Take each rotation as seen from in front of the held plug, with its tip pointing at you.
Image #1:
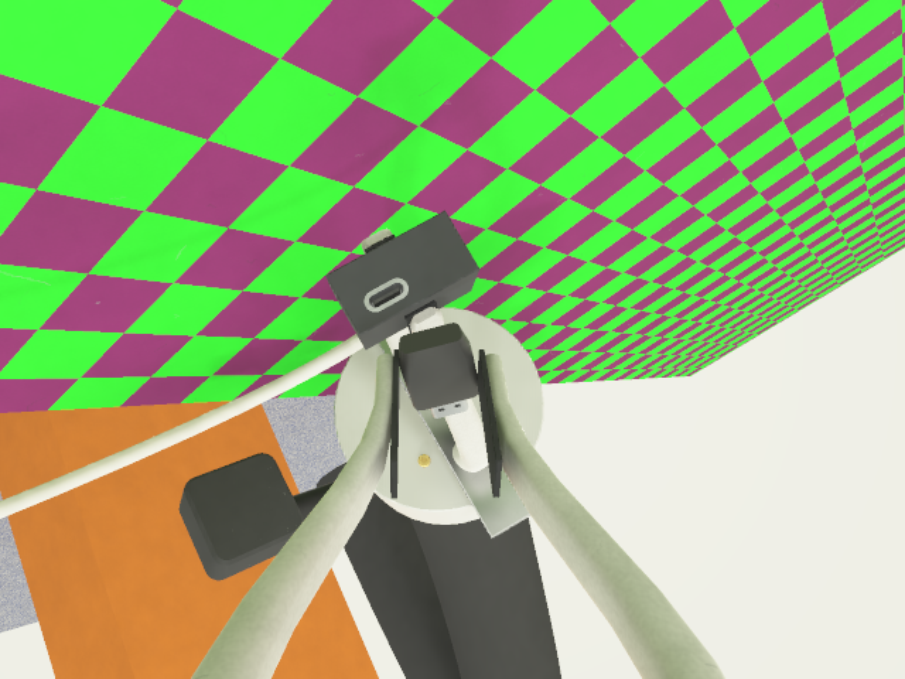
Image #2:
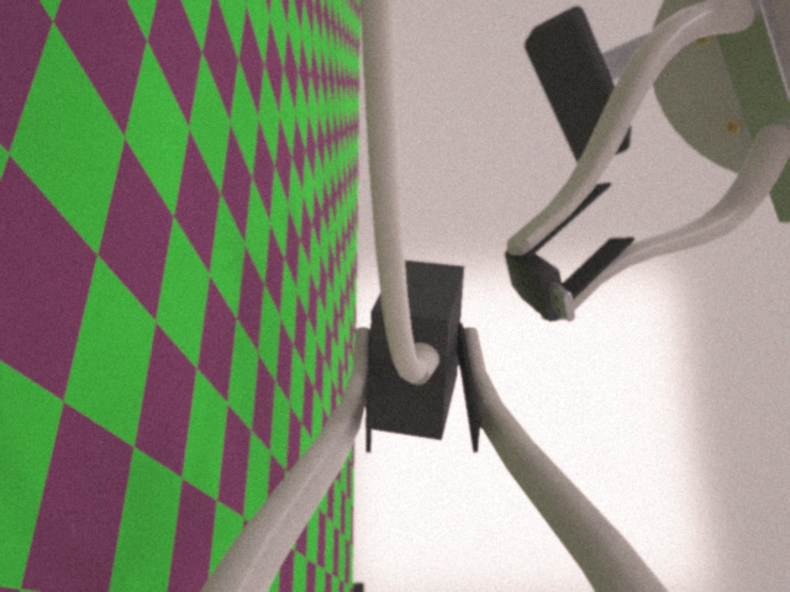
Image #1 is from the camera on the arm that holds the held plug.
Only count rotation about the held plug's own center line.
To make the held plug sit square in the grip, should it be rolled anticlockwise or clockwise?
Anticlockwise
